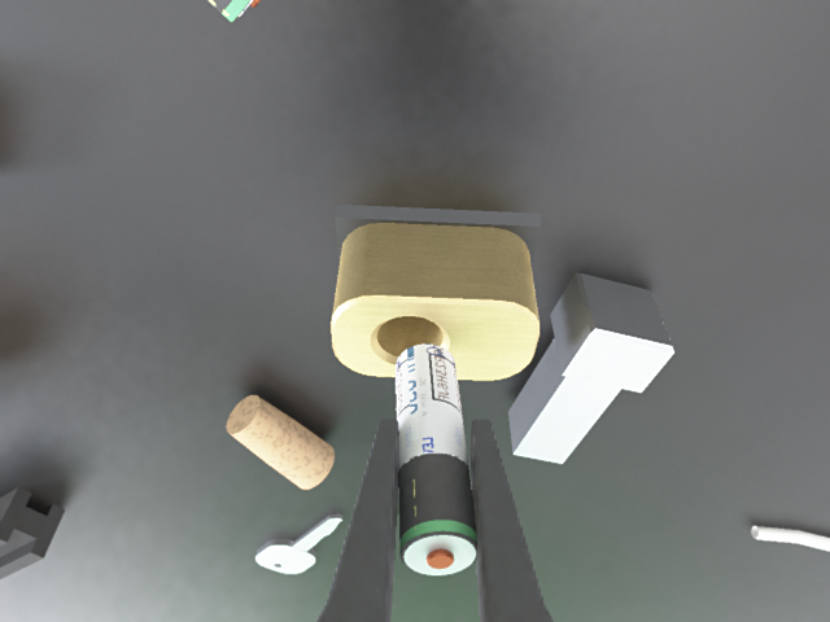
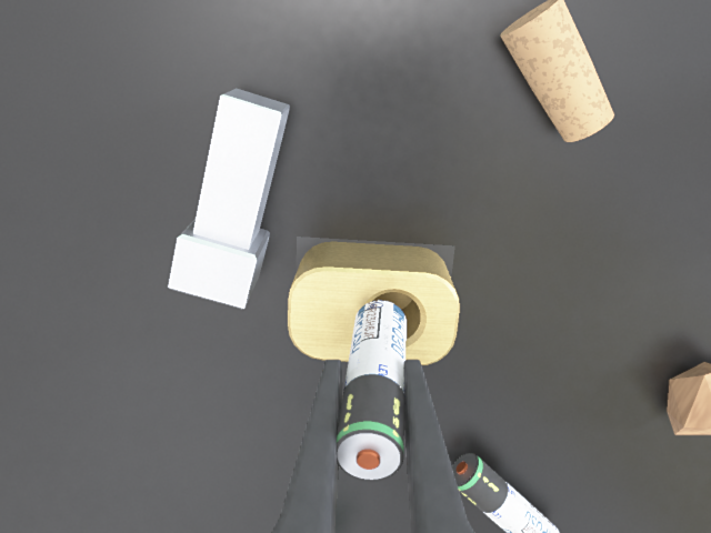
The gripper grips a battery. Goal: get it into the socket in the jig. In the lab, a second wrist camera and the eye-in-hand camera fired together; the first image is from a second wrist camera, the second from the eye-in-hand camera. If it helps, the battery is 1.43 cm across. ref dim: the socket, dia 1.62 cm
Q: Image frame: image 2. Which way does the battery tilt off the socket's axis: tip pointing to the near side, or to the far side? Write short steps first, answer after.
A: Tip at [380, 321]
50 mm back along its center line: [368, 457]
If it were straight, that would be at [384, 426]
The difference has a component of 31.6 px to the far side
At about 4.22 px/mm, that's 31.6 / 4.22 = 7.5 mm
Its tail end leans asin(7.5 / 50) = 9° that way, so its tip points to the near side
So: Near side
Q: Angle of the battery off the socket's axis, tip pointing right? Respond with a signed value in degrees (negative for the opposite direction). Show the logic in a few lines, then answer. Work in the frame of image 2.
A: Tip at [380, 321]
50 mm back along its center line: [368, 457]
If it were straight, that would be at [384, 426]
The difference has a component of 18.0 px left
At about 4.99 px/mm, that's 18.0 / 4.99 = 3.6 mm
Its tail end leans asin(3.6 / 50) = 4° that way, so its tip points right
So: 4
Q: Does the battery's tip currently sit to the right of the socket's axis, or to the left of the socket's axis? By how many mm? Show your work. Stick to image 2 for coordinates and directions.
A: Tip at [380, 321], socket at [393, 319]
Gap along the axis ≈ 5.4 mm
Pushed straight in, it lands at [380, 313]
Its miss has a component of 12.5 px left
Scale that way ≈ 3.45 px/mm
Offset = 12.5 / 3.45 = 3.6 mm
So: 3.6 mm left
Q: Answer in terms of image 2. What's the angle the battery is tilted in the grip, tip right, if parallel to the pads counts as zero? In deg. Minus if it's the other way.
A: 4
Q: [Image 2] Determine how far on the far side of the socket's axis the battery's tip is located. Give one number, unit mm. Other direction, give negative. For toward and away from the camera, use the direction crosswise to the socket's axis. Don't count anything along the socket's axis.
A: -2.1
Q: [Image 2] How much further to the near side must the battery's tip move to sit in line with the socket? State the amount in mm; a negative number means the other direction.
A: -2.1
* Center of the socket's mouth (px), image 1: [409, 342]
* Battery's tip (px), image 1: [425, 365]
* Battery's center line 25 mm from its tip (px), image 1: [431, 447]
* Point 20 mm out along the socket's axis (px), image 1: [407, 412]
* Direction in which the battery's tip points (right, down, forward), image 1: [-0.04, -0.62, 0.78]
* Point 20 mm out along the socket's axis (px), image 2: [396, 351]
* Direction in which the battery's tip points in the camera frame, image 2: [0.09, -0.47, 0.88]
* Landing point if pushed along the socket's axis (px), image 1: [425, 348]
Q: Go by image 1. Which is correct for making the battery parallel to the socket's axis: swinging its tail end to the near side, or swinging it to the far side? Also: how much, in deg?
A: 9 degrees to the far side
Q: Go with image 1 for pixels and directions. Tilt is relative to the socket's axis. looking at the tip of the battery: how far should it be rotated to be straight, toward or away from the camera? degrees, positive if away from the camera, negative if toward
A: -9°
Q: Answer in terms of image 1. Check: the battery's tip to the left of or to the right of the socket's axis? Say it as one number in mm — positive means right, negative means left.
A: 3.8
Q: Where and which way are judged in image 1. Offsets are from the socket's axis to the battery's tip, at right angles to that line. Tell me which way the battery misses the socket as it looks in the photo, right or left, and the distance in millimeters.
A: Right, 3.8 millimeters
